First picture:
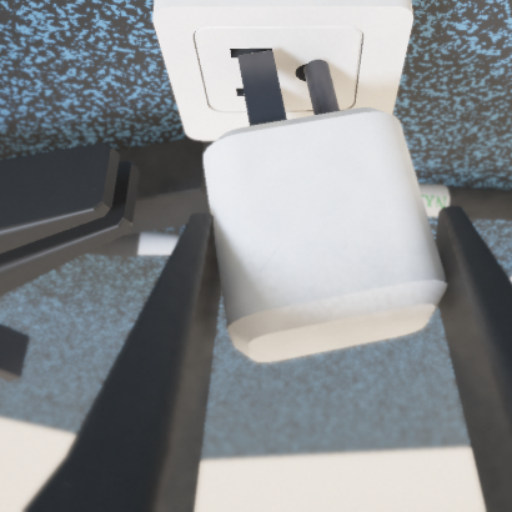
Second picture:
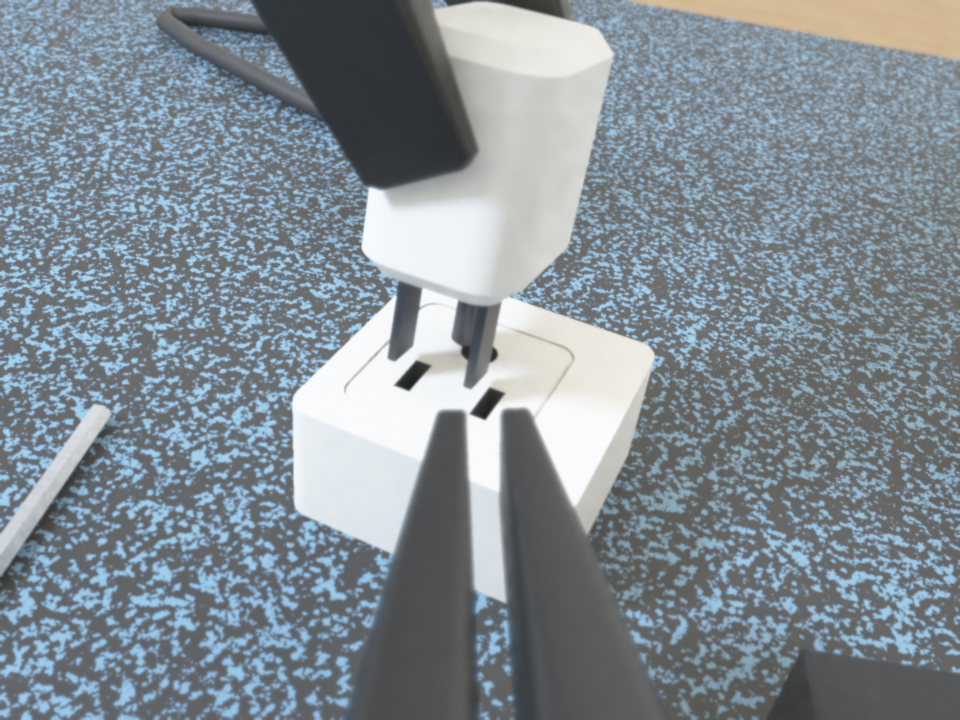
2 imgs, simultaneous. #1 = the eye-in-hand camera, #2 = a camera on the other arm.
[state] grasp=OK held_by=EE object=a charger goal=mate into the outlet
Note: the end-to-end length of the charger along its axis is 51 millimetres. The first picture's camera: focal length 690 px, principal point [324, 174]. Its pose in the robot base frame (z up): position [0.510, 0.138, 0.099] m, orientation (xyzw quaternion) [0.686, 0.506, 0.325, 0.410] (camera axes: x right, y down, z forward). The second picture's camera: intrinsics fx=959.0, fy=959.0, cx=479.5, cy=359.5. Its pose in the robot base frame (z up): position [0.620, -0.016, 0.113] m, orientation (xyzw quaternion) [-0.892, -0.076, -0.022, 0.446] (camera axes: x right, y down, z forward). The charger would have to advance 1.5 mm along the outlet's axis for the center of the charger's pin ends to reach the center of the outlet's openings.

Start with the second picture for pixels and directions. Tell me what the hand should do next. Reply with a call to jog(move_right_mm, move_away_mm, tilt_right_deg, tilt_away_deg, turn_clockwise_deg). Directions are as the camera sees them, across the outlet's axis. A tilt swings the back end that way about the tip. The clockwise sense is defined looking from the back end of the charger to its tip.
jog(2.4, -1.9, -4, -9, 1)
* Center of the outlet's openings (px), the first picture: [280, 73]
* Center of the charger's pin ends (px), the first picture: [284, 70]
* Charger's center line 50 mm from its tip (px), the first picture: [340, 330]
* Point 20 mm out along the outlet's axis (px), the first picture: [280, 165]
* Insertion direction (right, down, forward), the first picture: [-0.03, -0.89, 0.45]
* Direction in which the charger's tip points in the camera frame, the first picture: [-0.20, -0.88, 0.44]
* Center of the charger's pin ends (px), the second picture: [450, 355]
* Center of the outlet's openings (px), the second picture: [463, 371]
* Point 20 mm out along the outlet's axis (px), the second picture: [477, 262]
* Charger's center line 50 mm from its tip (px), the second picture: [510, 28]
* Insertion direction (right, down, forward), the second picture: [-0.11, 0.79, 0.60]
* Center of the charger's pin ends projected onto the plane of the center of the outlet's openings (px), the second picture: [449, 362]
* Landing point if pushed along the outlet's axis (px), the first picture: [284, 63]
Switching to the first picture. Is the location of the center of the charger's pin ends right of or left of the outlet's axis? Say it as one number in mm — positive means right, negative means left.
0.8
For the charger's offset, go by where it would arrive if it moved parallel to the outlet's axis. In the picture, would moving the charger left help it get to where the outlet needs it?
Yes
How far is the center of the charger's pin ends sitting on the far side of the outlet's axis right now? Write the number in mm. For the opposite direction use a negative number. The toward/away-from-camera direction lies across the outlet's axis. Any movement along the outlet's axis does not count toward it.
-3.0
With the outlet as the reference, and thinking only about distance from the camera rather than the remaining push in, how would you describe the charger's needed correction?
Further from the camera
